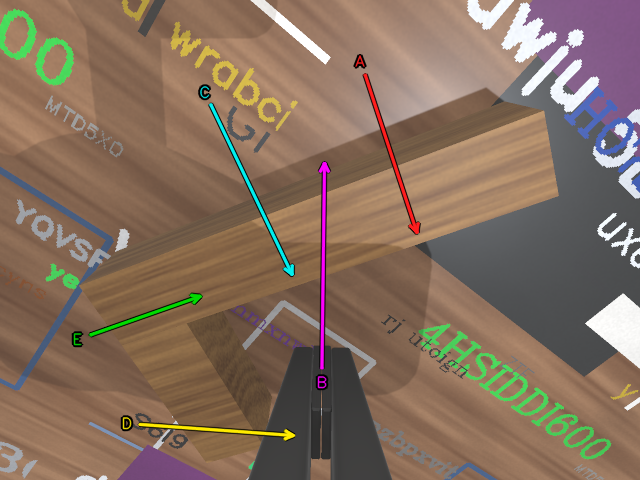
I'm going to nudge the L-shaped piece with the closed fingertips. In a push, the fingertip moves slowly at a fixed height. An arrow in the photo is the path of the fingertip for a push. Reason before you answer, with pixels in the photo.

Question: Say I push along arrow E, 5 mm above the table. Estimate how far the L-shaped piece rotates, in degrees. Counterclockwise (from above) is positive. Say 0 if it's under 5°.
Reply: Center of mass: (273, 276)
Path: (90, 334) to (200, 296)
The line of the push goes through the center of mass.
That leaves almost no lever to turn it.
Answer: 0
